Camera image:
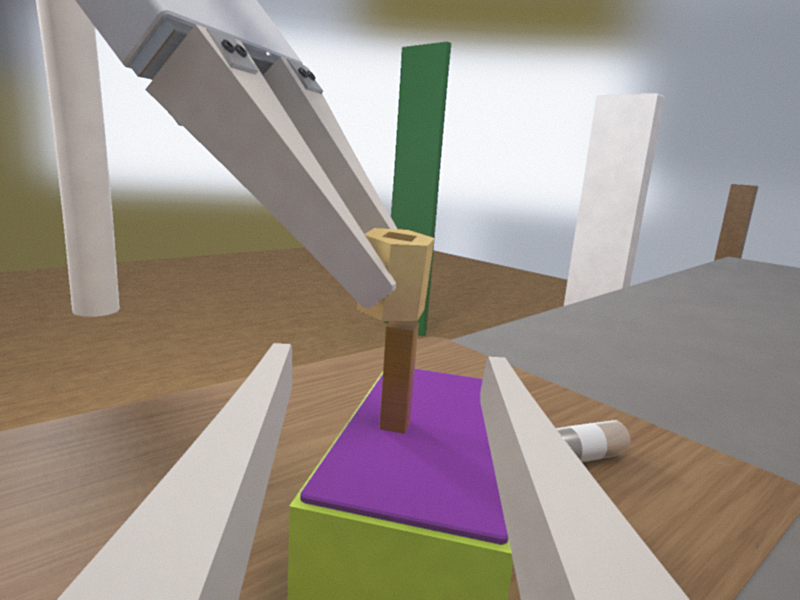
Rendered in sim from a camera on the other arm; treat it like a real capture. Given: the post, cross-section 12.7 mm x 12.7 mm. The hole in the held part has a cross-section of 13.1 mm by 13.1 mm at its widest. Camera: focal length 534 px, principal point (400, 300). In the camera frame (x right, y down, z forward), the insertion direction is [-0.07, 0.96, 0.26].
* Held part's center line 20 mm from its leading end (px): (396, 267)

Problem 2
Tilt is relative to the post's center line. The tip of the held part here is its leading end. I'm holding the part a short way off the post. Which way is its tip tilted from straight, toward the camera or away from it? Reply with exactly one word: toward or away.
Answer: away

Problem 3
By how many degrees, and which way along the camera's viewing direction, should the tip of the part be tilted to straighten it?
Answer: 4° toward the camera

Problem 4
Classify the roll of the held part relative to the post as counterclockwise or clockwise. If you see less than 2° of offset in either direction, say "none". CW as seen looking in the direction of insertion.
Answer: none
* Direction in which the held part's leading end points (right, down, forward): [-0.12, 0.94, 0.33]
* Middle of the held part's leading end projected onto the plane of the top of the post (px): (390, 323)
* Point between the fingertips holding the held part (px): (396, 290)
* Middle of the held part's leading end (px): (390, 309)

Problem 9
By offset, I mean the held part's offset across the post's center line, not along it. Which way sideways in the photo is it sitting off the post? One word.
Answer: left

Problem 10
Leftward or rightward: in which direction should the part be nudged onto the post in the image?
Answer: Rightward

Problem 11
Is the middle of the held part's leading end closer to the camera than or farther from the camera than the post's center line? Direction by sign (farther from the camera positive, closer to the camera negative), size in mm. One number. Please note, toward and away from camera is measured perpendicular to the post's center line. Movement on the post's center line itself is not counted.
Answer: 0.9

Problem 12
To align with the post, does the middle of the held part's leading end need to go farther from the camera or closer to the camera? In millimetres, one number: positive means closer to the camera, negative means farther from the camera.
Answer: 0.9
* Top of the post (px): (402, 324)
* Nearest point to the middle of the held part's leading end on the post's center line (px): (403, 311)

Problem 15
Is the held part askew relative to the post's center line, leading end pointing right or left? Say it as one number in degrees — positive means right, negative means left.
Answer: -3

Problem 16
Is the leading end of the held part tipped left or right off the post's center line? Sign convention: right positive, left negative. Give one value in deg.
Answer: -3
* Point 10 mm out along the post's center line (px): (404, 303)
